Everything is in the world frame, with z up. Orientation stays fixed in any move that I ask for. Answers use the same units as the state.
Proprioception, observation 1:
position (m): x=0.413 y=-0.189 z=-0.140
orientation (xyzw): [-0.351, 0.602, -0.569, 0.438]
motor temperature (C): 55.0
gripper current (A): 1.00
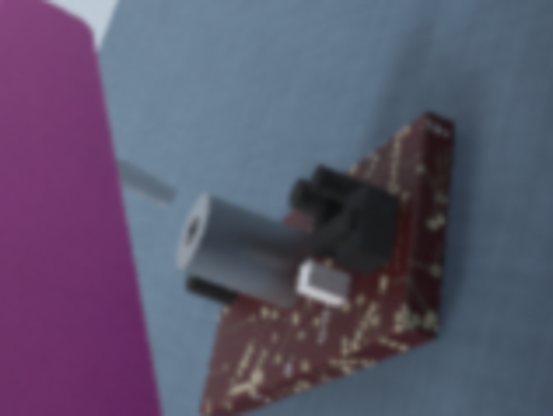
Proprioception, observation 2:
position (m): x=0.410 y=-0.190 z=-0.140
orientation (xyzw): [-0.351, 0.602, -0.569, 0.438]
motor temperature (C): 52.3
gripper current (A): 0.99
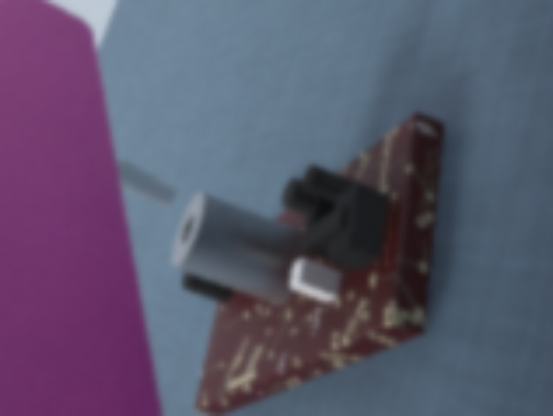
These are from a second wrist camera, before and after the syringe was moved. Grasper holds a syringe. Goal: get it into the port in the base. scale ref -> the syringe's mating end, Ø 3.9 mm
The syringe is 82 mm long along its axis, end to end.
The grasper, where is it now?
x=0.410 y=-0.190 z=-0.140
